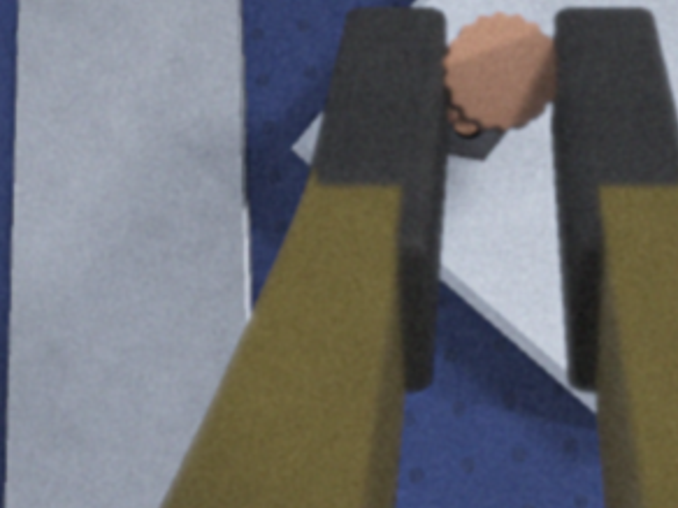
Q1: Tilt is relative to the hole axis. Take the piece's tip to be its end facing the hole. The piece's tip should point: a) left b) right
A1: b
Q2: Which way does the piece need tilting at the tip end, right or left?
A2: Right
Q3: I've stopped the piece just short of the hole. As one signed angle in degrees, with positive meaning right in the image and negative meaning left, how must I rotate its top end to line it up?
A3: -8°
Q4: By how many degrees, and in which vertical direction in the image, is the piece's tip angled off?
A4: 3° down
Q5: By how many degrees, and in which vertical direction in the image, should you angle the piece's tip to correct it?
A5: 3° up
